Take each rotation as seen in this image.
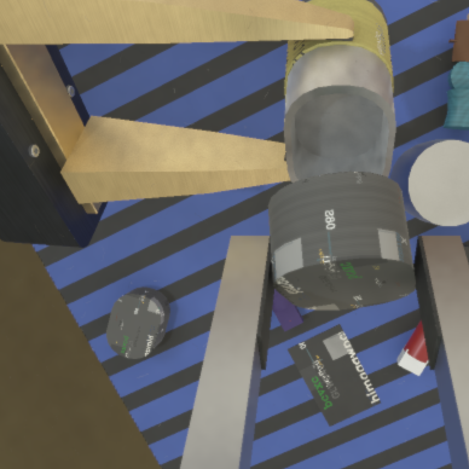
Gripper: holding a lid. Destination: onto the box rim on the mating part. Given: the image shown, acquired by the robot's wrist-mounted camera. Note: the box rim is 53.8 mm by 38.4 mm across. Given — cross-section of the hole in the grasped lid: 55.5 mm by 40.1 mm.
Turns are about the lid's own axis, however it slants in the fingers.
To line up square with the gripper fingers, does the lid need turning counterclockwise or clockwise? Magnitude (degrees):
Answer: Clockwise, 11.5°
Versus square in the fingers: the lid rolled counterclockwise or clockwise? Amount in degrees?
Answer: Counterclockwise, 11.5°
